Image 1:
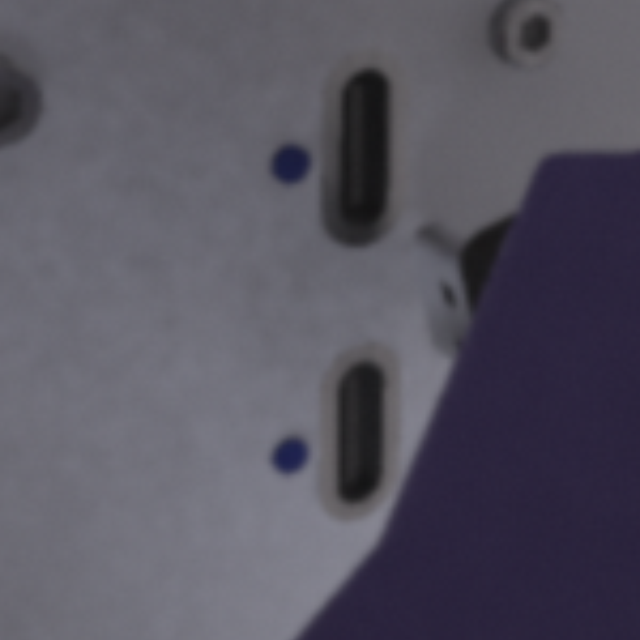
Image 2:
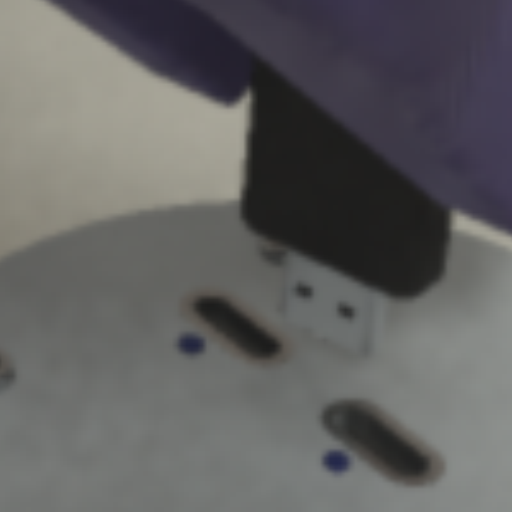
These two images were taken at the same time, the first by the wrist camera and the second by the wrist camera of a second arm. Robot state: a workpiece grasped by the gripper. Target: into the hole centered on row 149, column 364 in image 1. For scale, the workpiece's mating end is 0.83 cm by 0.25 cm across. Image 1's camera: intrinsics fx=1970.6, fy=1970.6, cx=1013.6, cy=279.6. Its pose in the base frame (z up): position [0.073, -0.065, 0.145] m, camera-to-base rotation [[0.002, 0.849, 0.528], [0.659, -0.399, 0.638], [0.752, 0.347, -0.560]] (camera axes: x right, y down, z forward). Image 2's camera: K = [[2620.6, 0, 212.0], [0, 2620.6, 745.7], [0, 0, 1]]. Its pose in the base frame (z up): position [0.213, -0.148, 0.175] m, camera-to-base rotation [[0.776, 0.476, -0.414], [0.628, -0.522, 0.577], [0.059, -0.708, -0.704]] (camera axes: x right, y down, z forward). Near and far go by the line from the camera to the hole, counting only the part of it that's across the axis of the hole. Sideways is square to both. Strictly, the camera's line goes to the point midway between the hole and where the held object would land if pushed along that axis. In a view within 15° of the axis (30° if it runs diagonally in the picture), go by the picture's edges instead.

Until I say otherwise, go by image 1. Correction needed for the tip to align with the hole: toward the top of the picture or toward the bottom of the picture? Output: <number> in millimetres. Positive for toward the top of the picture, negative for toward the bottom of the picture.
+4.3

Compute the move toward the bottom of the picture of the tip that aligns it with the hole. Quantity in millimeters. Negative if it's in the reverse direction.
-4.3

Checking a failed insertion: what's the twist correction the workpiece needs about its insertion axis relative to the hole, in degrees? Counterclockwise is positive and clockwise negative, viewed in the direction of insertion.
-16°

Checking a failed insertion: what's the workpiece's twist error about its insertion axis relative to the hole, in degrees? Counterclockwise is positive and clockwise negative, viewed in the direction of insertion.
16°

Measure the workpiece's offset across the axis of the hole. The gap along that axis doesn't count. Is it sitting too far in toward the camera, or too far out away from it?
Too far out away from it
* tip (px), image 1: (438, 288)
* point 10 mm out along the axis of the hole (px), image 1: (482, 213)
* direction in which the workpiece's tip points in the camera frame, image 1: [-0.74, -0.37, 0.56]
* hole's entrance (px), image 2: (236, 327)
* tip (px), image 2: (330, 330)
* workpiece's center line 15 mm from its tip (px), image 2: (352, 151)
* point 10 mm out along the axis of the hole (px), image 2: (245, 210)
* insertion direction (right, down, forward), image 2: [-0.06, 0.71, 0.70]
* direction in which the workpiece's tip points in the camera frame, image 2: [-0.07, 0.69, 0.72]
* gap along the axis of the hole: 3.0 mm
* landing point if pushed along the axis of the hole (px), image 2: (326, 364)
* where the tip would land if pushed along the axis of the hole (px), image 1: (405, 268)
